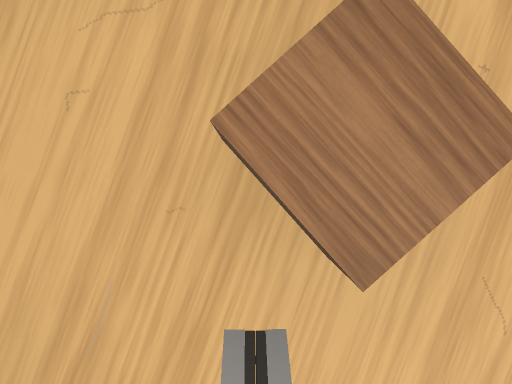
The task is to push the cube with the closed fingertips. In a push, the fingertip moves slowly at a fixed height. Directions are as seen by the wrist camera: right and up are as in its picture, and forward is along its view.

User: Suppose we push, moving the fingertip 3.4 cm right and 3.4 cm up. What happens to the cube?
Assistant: It slides, and turns counterclockwise by about 35° (seen from above).
